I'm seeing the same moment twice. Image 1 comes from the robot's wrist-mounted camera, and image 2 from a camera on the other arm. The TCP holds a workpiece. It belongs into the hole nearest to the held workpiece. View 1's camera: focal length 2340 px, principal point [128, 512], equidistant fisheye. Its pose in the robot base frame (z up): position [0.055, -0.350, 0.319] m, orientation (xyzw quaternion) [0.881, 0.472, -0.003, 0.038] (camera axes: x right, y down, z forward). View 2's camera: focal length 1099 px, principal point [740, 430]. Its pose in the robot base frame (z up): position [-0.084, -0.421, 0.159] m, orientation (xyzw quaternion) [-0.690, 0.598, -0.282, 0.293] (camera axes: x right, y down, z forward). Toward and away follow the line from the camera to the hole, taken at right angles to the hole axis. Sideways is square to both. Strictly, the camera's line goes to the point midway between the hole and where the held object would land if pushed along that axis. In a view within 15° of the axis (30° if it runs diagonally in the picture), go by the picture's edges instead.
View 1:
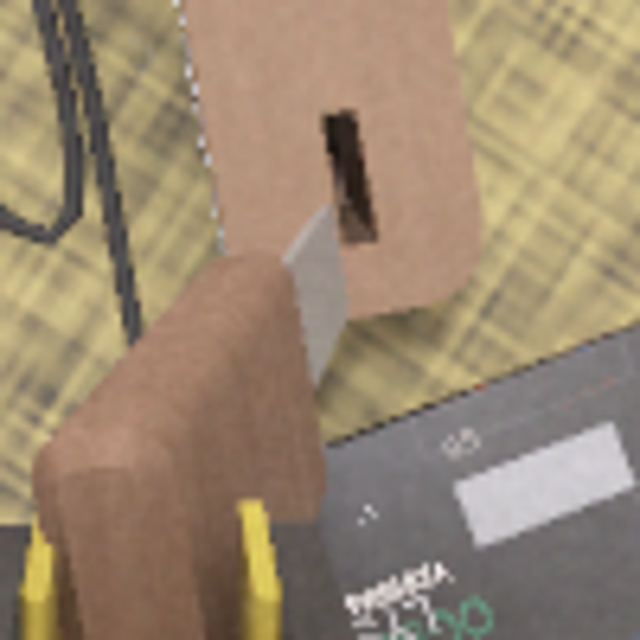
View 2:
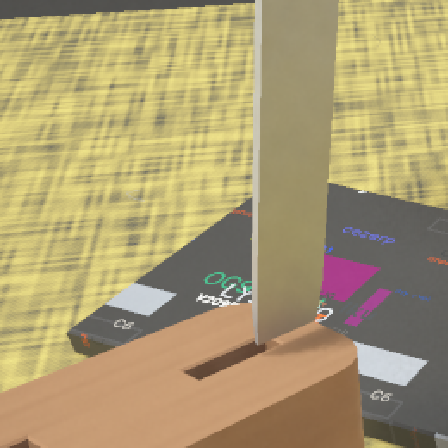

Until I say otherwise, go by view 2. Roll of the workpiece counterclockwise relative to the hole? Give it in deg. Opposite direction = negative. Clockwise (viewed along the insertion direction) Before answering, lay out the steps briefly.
Across its leading end, its midline runs from [256, 344] to [314, 319]
Matched to the hole, that would run from [257, 344] to [314, 319]
So it's rolled about 0°
Answer: 0
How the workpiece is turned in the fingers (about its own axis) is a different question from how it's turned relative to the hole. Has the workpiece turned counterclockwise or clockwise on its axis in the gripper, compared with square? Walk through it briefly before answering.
Across its leading end, its midline runs from [256, 344] to [314, 319]
Square in the fingers, that would run from [253, 341] to [318, 322]
So it's rolled about 10° counterclockwise
Answer: Counterclockwise
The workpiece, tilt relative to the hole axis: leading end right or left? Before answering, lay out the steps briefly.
Leading end at [286, 331]
50 mm back along its center line: [296, 40]
If it were straight, that would be at [251, 20]
The difference has a component of 40.9 px right
At about 7.71 px/mm, that's 40.9 / 7.71 = 5.3 mm
Its tail end leans asin(5.3 / 50) = 6° that way, so its leading end points left
Answer: Left
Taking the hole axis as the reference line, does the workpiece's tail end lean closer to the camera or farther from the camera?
Closer
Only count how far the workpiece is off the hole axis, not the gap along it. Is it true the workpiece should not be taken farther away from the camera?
Yes
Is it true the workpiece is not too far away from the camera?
No
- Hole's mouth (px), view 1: [350, 179]
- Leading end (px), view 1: [337, 255]
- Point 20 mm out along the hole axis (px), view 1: [365, 197]
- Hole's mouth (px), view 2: [233, 355]
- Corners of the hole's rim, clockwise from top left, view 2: [182, 369], [264, 334], [281, 342], [199, 378]
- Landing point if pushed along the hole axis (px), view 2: [287, 343]
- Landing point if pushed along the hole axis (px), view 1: [336, 252]
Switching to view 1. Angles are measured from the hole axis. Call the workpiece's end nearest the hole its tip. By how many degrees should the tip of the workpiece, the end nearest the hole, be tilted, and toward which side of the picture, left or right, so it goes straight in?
10° to the left
